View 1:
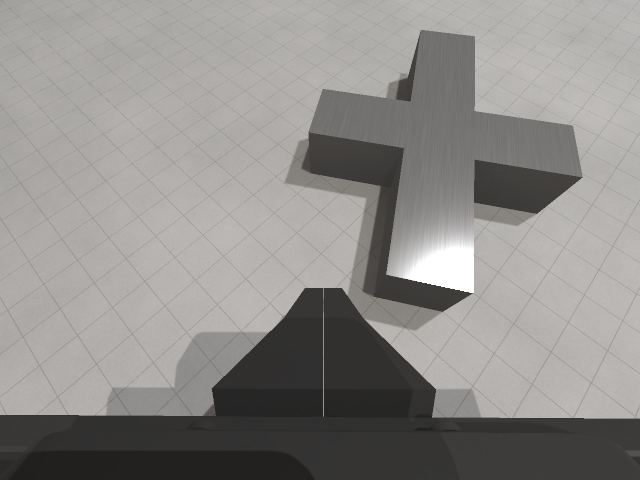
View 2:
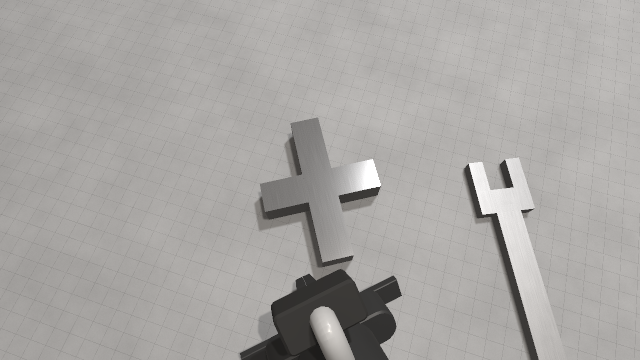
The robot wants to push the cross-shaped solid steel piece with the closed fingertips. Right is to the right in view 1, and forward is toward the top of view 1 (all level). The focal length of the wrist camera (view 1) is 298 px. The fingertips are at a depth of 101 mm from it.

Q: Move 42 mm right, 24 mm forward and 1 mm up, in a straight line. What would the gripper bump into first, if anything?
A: The cross-shaped solid steel piece

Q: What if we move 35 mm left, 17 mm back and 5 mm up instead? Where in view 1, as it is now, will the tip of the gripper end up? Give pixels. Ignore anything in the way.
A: [207, 347]
